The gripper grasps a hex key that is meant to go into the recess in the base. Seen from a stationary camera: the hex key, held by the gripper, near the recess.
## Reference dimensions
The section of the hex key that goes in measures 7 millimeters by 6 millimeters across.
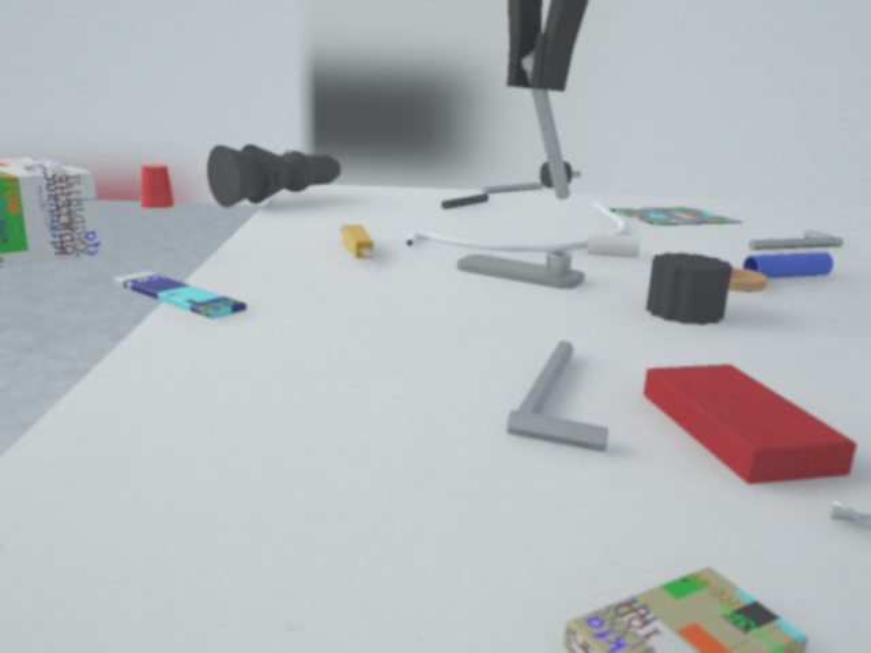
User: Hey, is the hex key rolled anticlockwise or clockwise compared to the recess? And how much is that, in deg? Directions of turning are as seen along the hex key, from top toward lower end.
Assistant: Can't tell exactly from this view: probably between 37° clockwise and 7° anticlockwise. I'd look again from closer, or from another side.

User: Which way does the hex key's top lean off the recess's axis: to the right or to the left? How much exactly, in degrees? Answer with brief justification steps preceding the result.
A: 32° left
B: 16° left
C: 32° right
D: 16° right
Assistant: Lower end at (563, 197)
50 mm back along its center line: (541, 98)
If it were straight, that would be at (573, 88)
The difference has a component of 30.9 px to the left
At about 2.23 px/mm, that's 30.9 / 2.23 = 13.9 mm
Its top leans asin(13.9 / 50) = 16° that way, so its lower end points to the right
Final answer: B

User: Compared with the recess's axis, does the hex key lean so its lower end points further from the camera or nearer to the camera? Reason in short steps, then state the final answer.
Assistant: If it were straight, the hex key would be seen about 82° from end-on
It's seen about 63° from end-on
Its top leans 82 - 63 = 19° nearer to the camera, so its lower end points further from the camera
Final answer: Further
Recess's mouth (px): (559, 254)
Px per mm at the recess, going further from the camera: 0.4
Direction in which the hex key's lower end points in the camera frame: [0.29, 0.79, 0.54]

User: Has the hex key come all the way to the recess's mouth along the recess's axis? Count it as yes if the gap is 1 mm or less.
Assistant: No
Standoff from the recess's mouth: 27.8 mm
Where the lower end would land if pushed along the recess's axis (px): (558, 253)
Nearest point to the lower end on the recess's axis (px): (564, 197)
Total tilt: 25°
